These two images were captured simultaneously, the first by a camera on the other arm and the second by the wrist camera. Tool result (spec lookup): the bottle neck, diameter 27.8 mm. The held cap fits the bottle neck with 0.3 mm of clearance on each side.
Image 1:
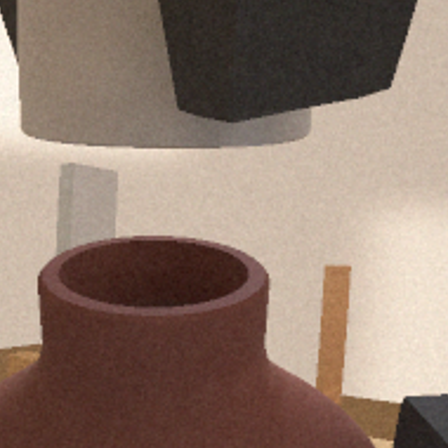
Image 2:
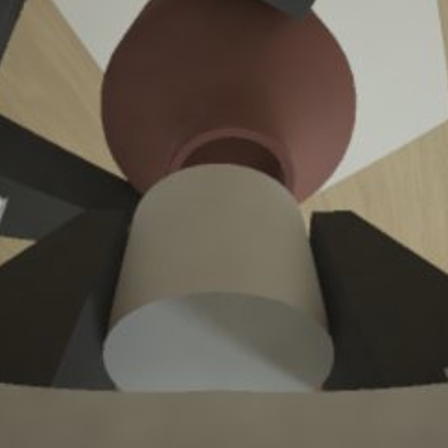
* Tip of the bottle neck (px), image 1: (153, 269)
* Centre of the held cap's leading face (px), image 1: (165, 126)
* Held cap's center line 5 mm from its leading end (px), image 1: (166, 80)
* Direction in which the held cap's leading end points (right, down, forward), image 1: [-0.01, 0.93, 0.37]
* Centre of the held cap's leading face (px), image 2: (218, 236)
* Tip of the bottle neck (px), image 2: (231, 184)
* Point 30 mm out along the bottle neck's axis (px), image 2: (235, 286)
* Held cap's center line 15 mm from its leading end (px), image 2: (218, 297)
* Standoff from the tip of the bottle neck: 17.4 mm
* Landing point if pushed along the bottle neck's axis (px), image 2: (218, 184)
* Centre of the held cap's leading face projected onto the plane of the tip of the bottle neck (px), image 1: (164, 275)
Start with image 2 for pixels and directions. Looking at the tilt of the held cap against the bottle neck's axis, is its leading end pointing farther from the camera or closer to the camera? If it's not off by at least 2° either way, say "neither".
neither
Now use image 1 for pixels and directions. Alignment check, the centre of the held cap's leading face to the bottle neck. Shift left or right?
Left
